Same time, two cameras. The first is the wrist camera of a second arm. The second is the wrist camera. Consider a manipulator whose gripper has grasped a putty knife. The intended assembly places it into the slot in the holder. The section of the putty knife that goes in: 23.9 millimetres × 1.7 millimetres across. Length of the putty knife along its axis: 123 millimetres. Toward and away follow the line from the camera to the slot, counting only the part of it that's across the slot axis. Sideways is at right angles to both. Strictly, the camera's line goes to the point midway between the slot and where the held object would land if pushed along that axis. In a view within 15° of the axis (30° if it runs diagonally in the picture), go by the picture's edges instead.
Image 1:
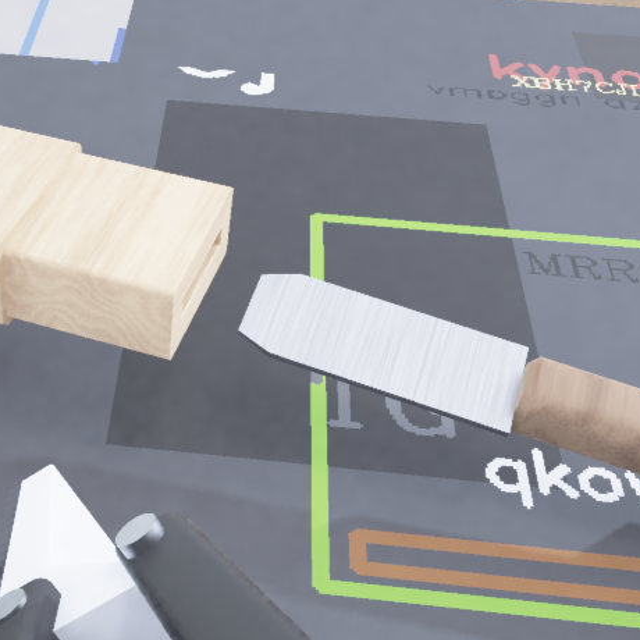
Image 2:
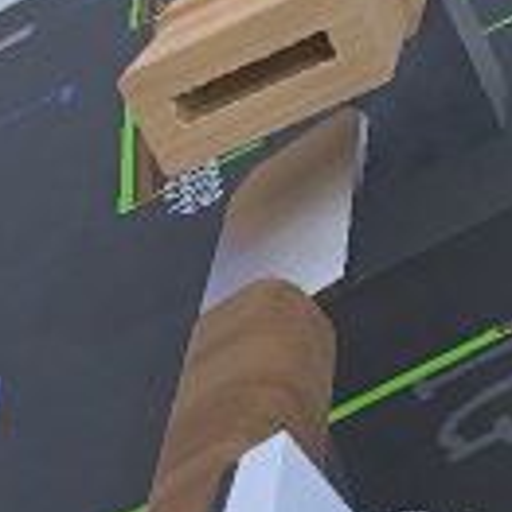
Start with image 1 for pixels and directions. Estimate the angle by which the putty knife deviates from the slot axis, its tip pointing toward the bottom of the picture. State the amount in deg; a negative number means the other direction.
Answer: -4
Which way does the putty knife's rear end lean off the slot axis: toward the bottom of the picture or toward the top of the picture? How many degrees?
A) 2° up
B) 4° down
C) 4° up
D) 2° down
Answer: B
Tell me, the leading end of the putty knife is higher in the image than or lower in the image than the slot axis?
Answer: Lower
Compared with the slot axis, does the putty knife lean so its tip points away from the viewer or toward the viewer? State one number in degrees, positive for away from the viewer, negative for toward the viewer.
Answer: -4
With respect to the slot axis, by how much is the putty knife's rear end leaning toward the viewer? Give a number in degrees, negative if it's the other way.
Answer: -4
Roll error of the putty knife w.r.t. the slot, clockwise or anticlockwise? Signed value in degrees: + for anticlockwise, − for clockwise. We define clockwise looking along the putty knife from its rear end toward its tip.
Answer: 10
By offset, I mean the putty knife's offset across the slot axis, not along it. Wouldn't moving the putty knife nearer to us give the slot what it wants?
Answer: Yes
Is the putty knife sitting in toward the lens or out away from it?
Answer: out
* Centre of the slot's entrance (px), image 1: (202, 271)
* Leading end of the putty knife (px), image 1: (250, 303)
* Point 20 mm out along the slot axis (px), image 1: (292, 294)
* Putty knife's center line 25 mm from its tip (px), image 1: (358, 338)
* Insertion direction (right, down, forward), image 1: [-0.93, -0.27, 0.23]
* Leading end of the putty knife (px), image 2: (302, 138)
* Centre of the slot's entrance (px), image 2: (253, 78)
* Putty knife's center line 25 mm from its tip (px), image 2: (289, 207)
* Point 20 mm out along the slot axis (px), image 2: (231, 114)
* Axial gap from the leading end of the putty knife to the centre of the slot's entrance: 10.2 mm
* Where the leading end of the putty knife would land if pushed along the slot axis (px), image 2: (310, 119)
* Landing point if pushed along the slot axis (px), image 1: (206, 292)
